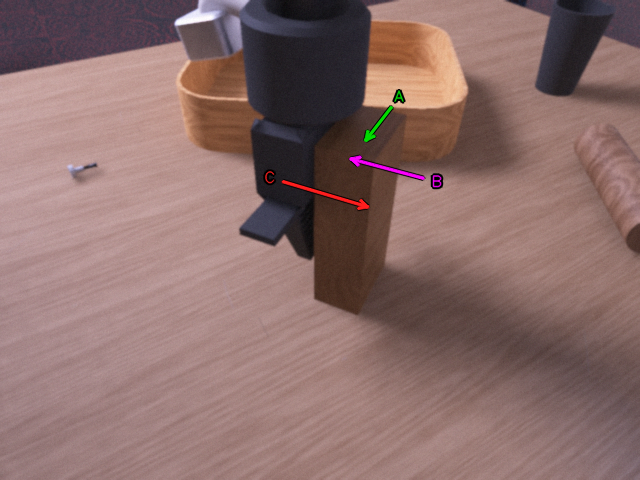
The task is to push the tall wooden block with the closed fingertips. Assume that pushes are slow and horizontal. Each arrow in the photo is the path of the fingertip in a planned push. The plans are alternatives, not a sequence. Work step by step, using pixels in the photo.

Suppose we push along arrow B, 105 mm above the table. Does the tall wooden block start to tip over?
Center of mass: (355, 216)
Path: (423, 178) to (351, 159)
The push is 105 mm up, and the edge of the base is 17 mm past the center of mass.
Tipping takes table friction over about 0.2, and most tables have more.
Answer: Yes.

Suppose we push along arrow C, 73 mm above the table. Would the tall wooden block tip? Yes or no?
Center of mass: (355, 216)
Path: (283, 181) to (367, 206)
The push is 73 mm up, and the edge of the base is 17 mm past the center of mass.
Tipping takes table friction over about 0.2, and most tables have more.
Answer: Yes
